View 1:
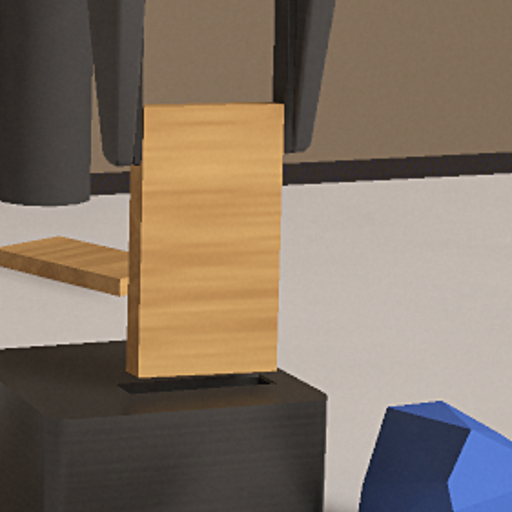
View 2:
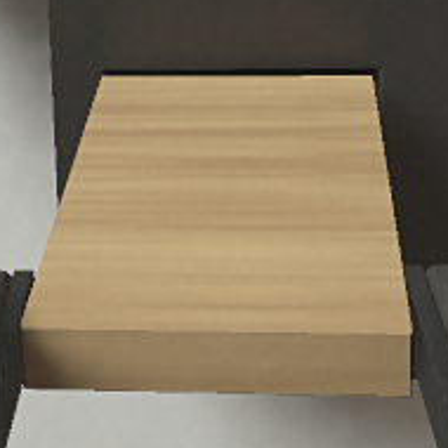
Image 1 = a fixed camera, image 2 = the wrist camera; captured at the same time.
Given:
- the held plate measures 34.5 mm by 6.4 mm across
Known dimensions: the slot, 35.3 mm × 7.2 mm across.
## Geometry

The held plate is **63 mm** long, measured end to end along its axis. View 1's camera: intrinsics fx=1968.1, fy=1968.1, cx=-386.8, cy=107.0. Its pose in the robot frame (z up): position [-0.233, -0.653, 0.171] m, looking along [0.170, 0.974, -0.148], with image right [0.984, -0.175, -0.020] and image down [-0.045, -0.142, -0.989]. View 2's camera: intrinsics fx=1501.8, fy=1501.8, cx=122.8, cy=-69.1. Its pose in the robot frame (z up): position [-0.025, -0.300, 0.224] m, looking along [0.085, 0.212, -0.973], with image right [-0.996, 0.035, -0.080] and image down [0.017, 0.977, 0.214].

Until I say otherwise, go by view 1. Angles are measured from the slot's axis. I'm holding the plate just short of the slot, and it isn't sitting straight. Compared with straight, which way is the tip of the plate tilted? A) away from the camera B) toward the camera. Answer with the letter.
B

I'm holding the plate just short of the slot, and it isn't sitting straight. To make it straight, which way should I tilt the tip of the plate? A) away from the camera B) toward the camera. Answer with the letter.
A

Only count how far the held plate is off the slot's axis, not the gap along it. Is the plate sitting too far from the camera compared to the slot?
No

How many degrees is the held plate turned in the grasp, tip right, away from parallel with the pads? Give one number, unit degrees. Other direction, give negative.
-3

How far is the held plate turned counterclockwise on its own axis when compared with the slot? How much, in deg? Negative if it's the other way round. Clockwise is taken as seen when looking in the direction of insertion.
0

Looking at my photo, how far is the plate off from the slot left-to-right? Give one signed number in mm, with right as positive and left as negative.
+1.1 mm

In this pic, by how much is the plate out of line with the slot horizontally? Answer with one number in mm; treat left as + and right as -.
-1.1 mm
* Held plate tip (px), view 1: [201, 371]
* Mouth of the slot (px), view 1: [196, 383]
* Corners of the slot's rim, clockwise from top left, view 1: [118, 384], [258, 374], [273, 382], [131, 393]
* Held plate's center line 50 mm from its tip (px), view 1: [206, 159]
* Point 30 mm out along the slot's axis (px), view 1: [199, 258]
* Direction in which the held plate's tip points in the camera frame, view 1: [0.00, 1.00, 0.10]
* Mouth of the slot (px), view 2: [241, 99]
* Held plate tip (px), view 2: [236, 99]
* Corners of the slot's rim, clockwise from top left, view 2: [106, 74], [378, 72], [378, 125], [108, 126]
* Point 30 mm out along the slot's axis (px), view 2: [241, 186]
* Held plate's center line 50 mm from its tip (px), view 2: [220, 290]
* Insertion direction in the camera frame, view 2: [0.08, -0.21, 0.97]
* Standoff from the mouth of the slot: 3.1 mm
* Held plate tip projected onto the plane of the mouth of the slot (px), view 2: [236, 91]
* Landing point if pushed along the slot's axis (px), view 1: [201, 384]
